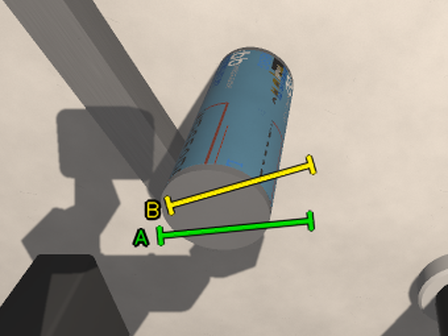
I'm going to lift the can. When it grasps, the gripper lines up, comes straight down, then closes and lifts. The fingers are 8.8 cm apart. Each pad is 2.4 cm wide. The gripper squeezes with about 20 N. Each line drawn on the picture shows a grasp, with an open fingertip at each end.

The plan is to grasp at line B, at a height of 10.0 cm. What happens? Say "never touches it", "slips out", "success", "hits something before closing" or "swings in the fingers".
success
